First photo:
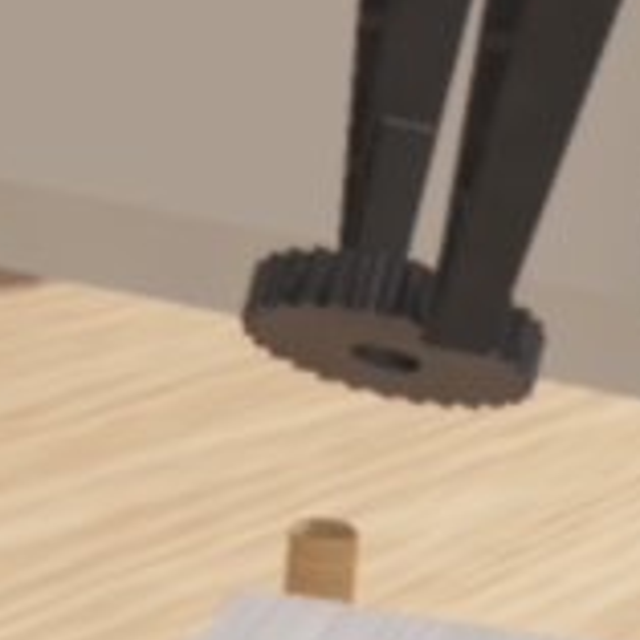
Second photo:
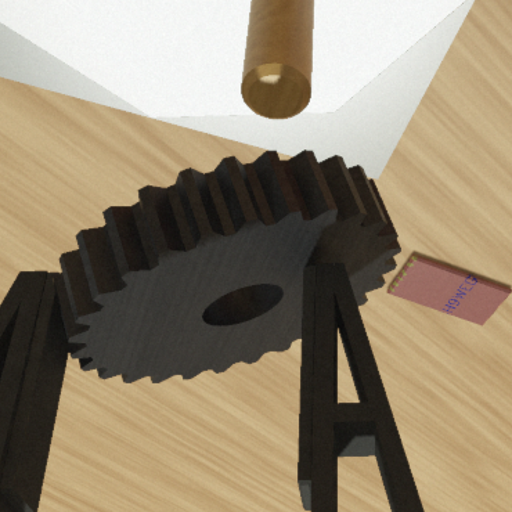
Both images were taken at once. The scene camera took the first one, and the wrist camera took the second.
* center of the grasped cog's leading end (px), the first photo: (386, 358)
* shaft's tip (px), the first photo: (324, 523)
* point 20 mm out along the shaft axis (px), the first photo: (336, 390)
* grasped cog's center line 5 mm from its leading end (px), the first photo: (394, 326)
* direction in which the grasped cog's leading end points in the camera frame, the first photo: [-0.23, 0.91, -0.35]
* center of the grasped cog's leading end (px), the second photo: (223, 249)
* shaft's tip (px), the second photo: (275, 97)
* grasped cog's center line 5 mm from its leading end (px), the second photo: (235, 281)
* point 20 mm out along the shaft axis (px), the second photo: (268, 190)
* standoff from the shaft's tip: 25.9 mm
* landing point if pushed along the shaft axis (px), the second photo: (238, 124)
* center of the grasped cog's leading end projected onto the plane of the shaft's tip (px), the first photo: (370, 533)
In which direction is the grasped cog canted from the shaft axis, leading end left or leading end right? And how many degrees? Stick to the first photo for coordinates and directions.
left, 8°
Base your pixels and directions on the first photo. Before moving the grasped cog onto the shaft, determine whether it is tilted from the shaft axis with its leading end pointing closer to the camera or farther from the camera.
closer
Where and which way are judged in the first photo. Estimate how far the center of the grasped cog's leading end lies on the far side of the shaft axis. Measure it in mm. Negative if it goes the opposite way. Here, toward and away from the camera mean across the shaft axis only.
-4.0
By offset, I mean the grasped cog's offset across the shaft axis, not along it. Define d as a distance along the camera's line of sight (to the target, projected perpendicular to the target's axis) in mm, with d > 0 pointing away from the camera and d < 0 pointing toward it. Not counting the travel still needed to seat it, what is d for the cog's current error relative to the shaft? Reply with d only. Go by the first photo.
-4.0
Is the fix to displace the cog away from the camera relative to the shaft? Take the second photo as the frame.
No
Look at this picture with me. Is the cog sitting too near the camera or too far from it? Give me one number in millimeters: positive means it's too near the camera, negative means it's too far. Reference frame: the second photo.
-6.0 mm
